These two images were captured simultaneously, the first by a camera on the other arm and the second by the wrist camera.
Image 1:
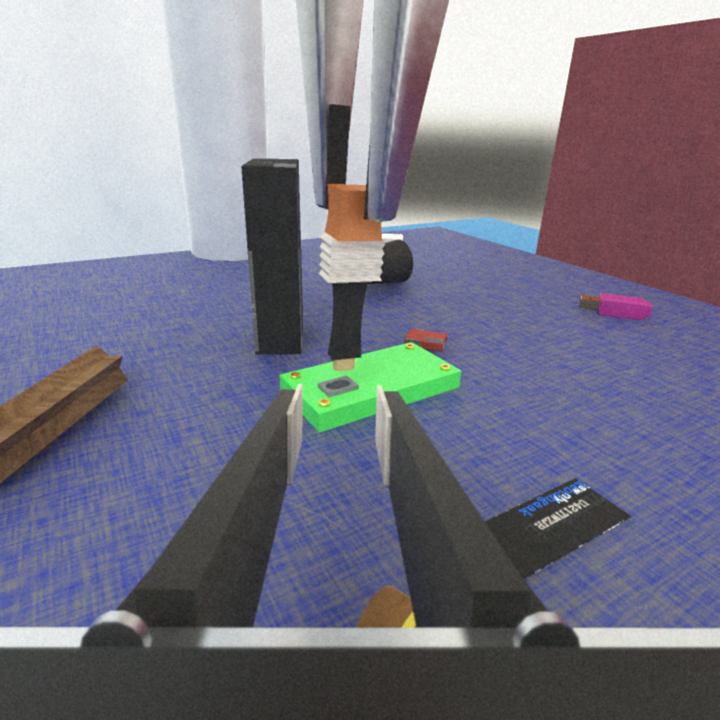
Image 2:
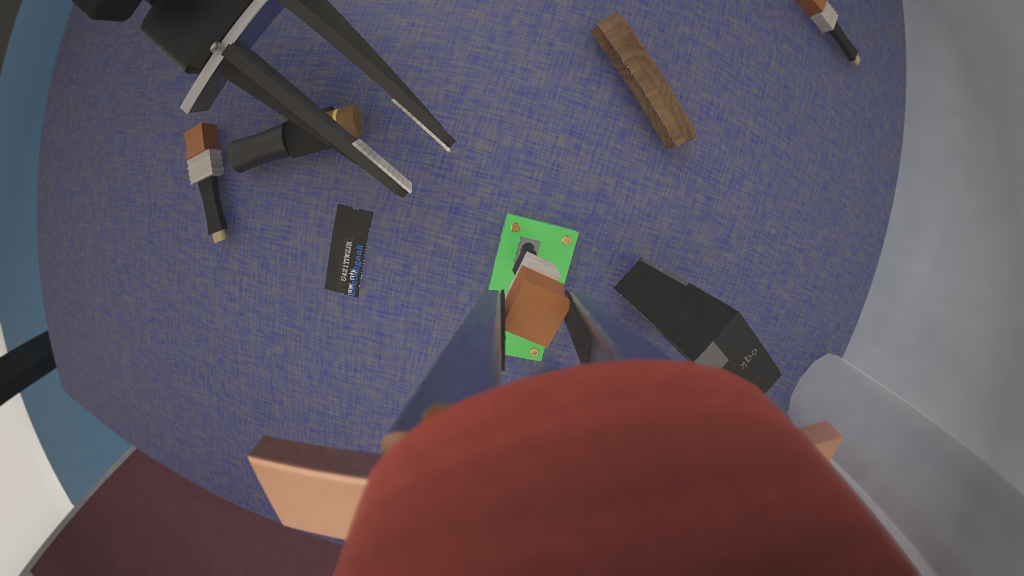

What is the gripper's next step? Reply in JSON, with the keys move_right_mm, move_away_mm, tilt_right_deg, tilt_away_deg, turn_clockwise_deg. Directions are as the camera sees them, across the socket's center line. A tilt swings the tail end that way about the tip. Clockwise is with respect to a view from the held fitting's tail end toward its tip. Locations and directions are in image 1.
{"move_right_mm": -2.4, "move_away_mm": 1.5, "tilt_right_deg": -3, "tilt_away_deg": 0, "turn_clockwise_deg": -11}
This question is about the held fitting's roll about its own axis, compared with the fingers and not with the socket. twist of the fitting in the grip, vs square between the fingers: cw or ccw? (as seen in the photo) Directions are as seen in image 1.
cw
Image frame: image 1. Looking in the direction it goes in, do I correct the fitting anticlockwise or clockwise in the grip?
anticlockwise
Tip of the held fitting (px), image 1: (343, 368)
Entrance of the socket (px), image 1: (338, 384)
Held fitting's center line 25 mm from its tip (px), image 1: (347, 313)
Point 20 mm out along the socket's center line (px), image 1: (338, 342)
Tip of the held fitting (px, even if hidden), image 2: (523, 258)
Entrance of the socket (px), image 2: (527, 253)
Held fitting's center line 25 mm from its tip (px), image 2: (526, 271)
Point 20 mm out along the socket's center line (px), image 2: (531, 261)
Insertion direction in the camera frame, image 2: [-0.06, -0.28, 0.96]
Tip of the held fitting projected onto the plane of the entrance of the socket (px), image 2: (521, 254)
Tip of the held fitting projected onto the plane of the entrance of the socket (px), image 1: (343, 385)
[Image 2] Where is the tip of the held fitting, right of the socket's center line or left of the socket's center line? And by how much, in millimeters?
3 mm left
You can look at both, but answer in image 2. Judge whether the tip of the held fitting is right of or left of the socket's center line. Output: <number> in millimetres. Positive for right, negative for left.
-3
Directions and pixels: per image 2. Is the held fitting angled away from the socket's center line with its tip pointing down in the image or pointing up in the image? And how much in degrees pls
2° up
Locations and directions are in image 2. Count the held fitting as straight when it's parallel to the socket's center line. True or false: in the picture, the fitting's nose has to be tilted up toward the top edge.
False
